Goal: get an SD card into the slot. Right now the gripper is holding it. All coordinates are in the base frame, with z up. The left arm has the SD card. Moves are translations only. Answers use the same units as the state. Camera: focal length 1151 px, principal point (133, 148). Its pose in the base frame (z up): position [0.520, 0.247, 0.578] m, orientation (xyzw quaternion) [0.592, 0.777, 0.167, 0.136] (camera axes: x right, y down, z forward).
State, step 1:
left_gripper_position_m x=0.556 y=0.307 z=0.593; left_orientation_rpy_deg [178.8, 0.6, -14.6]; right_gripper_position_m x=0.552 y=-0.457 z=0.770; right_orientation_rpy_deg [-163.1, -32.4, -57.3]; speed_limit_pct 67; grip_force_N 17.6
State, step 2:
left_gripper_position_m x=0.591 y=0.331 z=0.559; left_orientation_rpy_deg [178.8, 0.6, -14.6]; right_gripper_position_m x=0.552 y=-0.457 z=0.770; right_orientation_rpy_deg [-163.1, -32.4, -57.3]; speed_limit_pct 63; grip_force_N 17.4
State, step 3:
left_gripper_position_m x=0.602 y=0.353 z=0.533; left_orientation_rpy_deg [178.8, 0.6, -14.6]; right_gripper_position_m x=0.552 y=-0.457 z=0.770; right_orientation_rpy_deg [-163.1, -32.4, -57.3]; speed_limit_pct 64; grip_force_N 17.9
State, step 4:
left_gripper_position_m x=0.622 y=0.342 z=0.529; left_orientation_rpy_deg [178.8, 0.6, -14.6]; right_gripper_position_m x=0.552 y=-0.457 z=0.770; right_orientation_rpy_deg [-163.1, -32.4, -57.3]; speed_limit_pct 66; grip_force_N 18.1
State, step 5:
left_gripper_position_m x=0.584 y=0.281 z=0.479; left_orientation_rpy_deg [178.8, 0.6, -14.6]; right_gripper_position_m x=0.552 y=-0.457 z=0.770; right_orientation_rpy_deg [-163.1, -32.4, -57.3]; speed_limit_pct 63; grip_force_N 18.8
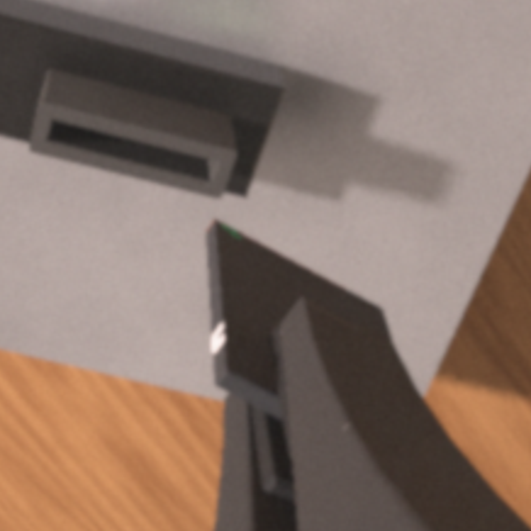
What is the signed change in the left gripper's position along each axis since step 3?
x=-0.018 y=-0.072 z=-0.054
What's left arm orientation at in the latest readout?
[178.8, 0.6, -14.6]
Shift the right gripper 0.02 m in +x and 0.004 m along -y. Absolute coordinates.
x=0.572 y=-0.461 z=0.770
